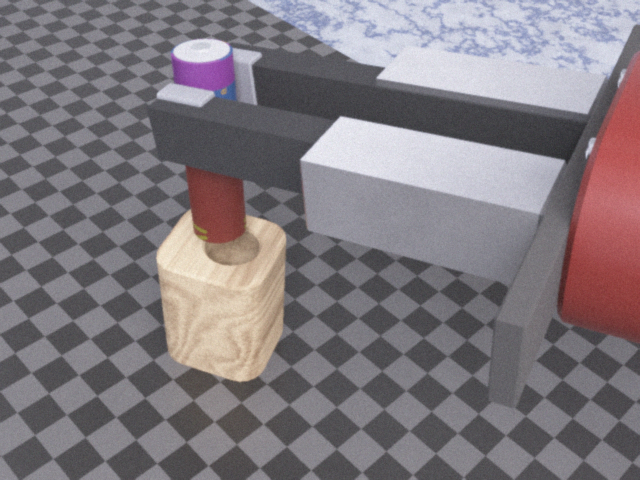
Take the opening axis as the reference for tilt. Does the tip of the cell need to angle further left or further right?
Further left
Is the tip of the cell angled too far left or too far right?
Too far right
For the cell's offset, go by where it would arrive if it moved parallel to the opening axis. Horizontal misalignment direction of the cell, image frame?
left
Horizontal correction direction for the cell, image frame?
right
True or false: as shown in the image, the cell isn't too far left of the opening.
False
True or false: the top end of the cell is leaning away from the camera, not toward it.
True
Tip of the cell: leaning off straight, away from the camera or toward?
Toward
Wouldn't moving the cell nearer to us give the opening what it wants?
Yes
